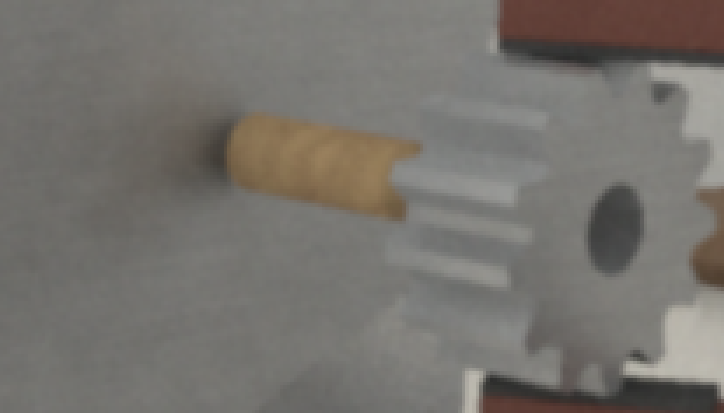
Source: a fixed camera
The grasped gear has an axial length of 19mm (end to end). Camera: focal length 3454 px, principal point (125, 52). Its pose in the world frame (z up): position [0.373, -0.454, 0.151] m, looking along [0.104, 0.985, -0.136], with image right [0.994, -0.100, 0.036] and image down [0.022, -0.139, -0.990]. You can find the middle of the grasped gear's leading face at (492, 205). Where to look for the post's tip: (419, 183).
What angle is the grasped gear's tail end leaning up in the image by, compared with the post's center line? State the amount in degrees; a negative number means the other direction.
0

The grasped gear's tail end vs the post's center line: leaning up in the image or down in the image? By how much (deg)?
0°

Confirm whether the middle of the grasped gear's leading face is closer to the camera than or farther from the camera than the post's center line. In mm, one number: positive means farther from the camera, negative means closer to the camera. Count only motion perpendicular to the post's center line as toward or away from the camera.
-0.7

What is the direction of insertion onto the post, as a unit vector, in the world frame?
[-0.63, 0.78, 0.00]

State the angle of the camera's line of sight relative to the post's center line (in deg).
51

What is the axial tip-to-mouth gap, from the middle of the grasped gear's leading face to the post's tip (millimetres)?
12.2

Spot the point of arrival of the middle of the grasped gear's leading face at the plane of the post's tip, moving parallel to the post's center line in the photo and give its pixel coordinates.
(415, 190)

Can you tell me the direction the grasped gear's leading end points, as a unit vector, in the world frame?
[-0.63, 0.78, 0.00]

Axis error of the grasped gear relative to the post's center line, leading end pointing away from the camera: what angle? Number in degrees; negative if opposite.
0

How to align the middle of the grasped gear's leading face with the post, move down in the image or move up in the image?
Up

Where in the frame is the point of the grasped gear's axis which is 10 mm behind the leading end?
(557, 218)

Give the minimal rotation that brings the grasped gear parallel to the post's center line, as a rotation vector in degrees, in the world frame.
[0, 0, 0]

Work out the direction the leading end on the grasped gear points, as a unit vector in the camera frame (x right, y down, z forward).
[-0.70, -0.12, 0.70]
